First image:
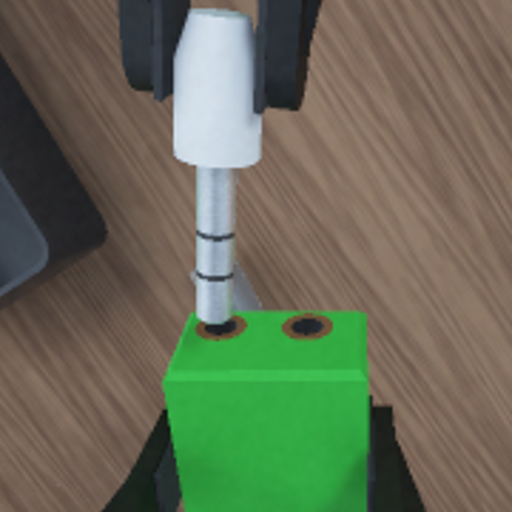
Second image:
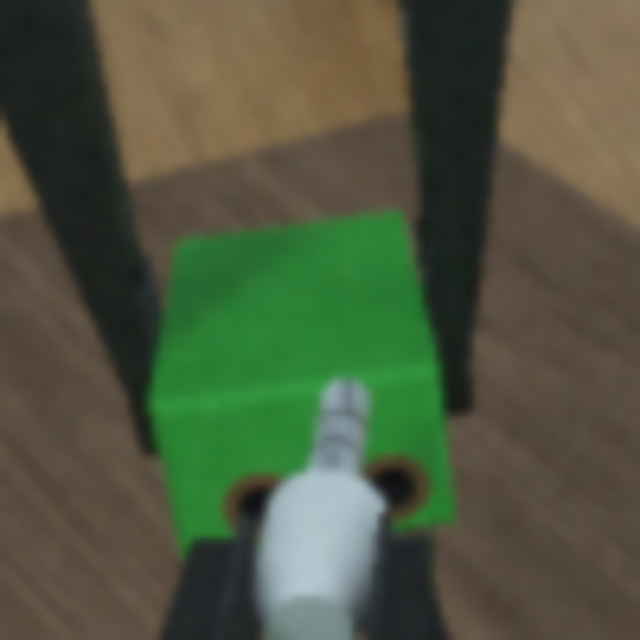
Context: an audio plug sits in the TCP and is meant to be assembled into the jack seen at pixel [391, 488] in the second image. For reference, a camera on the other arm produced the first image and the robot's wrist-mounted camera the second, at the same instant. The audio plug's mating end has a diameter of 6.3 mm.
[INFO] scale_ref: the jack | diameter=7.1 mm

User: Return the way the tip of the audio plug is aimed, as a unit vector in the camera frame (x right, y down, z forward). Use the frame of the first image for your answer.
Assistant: [-0.11, 0.87, 0.48]
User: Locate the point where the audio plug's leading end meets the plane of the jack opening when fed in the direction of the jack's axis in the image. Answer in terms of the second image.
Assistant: (342, 349)
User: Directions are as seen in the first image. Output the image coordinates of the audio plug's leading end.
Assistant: (214, 318)
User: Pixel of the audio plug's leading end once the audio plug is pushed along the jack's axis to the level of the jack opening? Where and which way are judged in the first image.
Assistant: (222, 389)
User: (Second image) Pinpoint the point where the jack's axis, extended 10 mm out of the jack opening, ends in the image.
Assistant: (396, 523)
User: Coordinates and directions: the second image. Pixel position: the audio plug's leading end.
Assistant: (347, 398)
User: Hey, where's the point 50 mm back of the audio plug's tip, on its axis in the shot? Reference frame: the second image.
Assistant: (310, 626)
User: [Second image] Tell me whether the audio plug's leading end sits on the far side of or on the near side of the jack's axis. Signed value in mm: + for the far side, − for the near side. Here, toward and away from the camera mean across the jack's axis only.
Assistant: -22.9
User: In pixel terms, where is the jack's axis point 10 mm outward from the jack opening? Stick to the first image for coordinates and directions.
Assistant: (216, 286)
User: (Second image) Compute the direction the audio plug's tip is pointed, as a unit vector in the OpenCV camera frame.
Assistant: [0.02, -0.41, 0.91]
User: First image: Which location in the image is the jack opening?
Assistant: (221, 326)
